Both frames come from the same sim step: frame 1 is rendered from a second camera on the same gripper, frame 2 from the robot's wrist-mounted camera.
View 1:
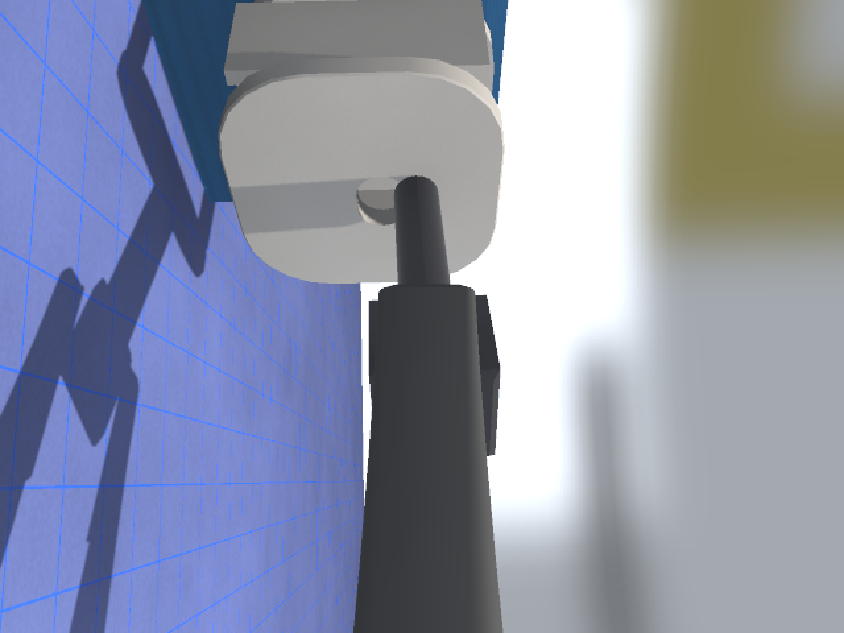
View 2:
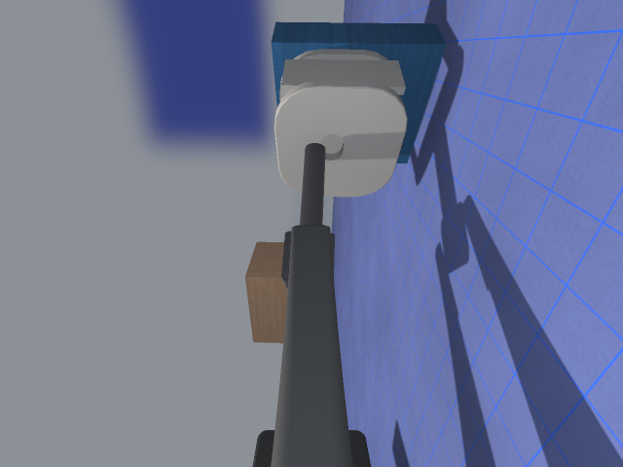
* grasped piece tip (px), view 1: x=416, y=203
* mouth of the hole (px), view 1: x=382, y=202
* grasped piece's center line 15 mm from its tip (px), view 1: x=420, y=248
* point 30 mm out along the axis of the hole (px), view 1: x=382, y=329
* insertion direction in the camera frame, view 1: [-0.03, -0.82, 0.58]
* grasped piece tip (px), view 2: x=315, y=152
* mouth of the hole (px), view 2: x=331, y=147
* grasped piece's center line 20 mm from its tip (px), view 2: x=312, y=195
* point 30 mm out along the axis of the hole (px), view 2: x=332, y=202
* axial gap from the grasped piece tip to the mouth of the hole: 1.7 mm
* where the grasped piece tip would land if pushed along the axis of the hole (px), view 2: x=315, y=149
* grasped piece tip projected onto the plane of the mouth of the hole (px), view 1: x=416, y=197
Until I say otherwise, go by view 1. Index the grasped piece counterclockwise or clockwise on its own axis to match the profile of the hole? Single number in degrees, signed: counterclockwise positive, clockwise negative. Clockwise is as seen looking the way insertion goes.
0
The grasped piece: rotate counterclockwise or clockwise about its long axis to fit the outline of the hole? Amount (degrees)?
0°
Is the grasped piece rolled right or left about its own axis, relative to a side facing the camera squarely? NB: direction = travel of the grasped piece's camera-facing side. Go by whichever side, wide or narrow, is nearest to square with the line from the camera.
right
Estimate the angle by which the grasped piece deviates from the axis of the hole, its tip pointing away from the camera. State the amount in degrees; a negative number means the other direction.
15
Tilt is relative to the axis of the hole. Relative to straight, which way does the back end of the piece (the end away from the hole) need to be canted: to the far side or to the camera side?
Far side
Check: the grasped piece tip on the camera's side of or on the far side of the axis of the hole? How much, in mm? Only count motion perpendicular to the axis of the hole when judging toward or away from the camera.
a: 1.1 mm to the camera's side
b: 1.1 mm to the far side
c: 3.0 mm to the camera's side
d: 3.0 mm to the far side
a
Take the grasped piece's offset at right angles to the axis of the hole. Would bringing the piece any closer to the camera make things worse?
Yes
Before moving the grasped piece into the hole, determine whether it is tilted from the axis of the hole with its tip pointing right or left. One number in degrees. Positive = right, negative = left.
-1
